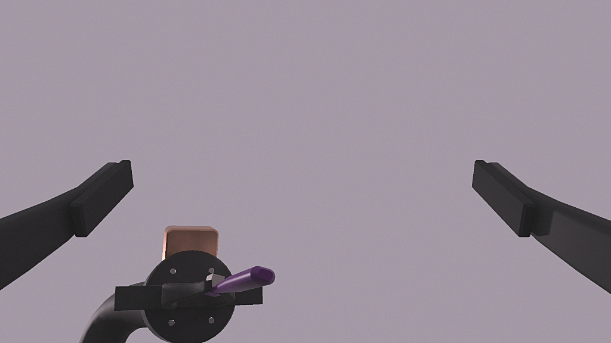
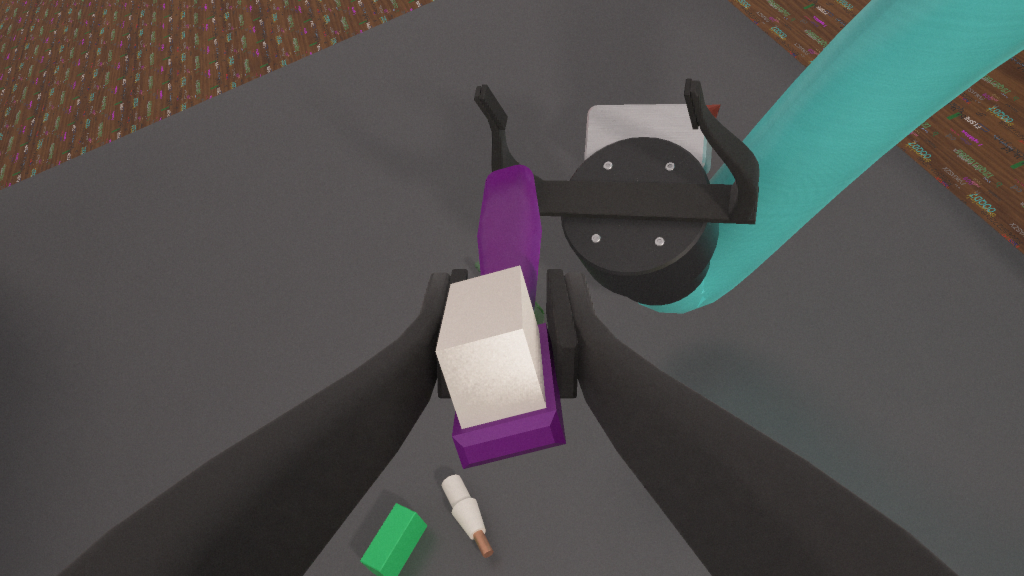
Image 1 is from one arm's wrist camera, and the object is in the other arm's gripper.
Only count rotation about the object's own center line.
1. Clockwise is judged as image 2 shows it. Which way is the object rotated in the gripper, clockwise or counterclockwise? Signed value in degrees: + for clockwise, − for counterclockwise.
-15.8

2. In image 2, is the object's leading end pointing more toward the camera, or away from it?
Away
